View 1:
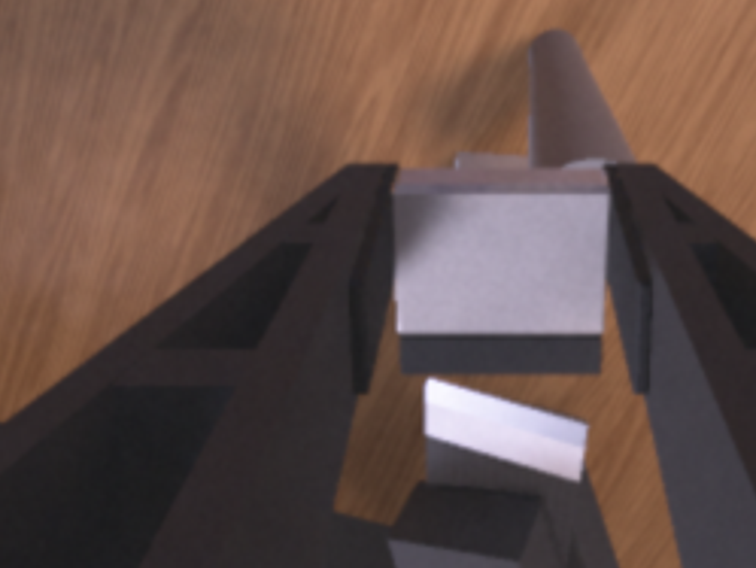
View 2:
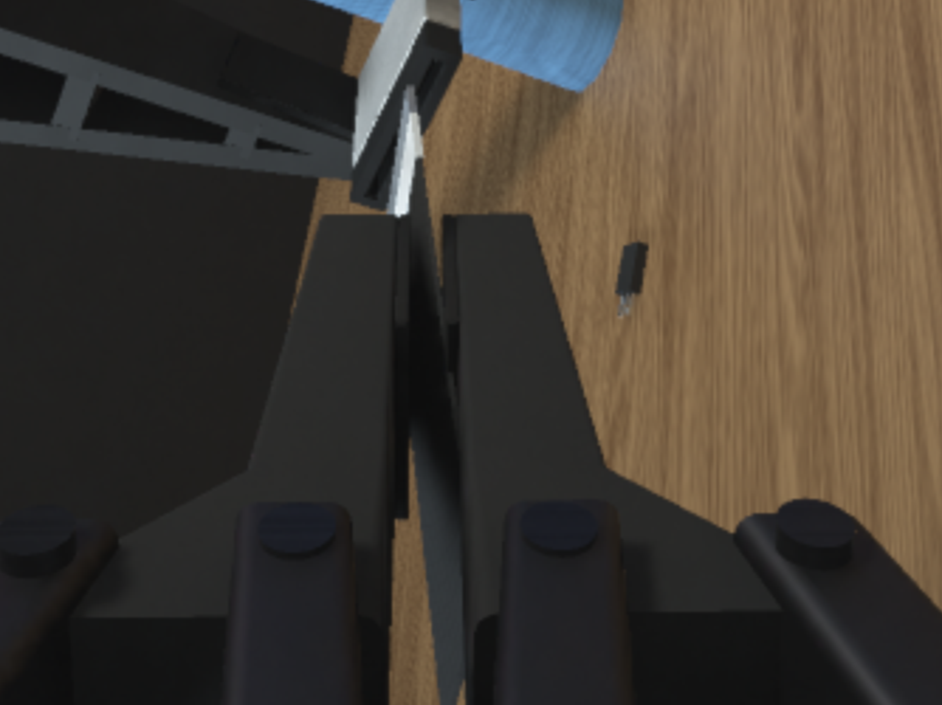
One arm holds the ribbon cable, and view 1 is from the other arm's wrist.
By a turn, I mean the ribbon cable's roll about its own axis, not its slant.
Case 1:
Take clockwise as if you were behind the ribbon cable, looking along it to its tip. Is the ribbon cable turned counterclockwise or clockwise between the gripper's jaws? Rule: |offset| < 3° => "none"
clockwise
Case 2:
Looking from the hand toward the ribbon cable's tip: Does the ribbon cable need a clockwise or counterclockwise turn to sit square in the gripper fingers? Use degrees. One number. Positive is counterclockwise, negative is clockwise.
7
